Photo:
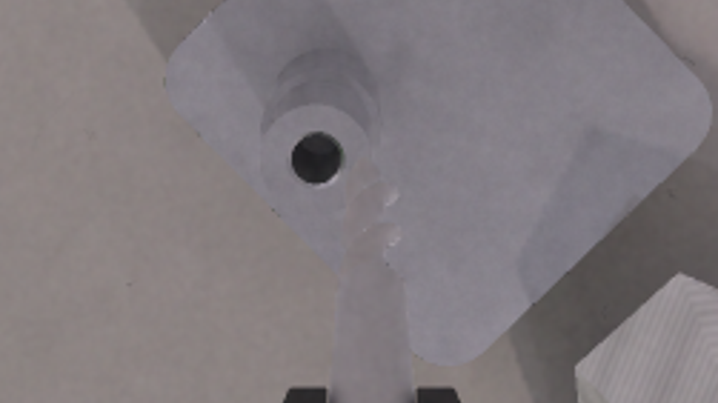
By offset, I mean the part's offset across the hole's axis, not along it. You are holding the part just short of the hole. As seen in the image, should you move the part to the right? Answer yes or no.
No
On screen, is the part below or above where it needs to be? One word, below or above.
above
